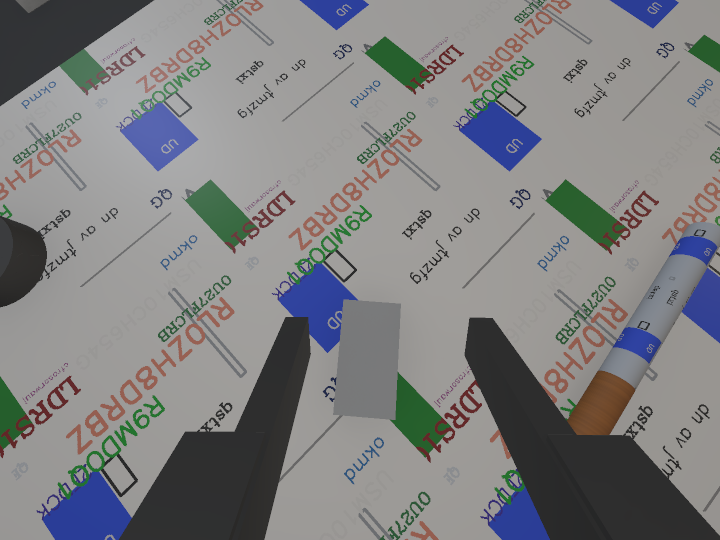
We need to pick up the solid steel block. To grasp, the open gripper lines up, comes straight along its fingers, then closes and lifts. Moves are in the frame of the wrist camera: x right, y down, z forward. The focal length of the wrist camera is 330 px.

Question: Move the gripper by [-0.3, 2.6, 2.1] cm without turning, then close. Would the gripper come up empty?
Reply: No.

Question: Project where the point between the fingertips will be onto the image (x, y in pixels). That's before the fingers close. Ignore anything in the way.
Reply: [378, 380]
